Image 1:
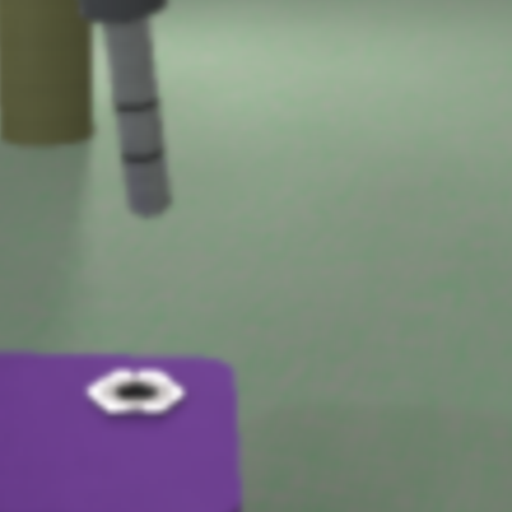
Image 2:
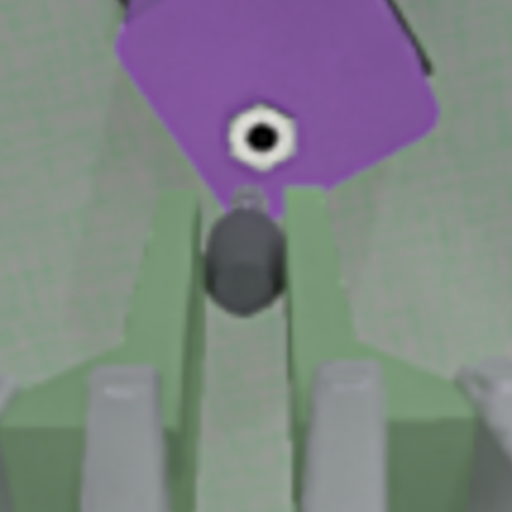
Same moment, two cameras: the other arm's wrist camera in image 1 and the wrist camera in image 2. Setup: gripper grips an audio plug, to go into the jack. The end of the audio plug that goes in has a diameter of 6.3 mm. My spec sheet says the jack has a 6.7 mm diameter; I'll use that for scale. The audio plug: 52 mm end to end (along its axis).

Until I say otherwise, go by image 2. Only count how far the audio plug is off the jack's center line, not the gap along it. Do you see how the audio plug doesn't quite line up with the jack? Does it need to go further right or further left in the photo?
It needs to go further right.
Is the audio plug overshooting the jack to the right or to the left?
left
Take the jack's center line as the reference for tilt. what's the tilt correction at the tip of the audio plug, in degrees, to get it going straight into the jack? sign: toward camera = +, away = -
+12°
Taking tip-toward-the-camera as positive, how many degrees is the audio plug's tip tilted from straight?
-12 degrees
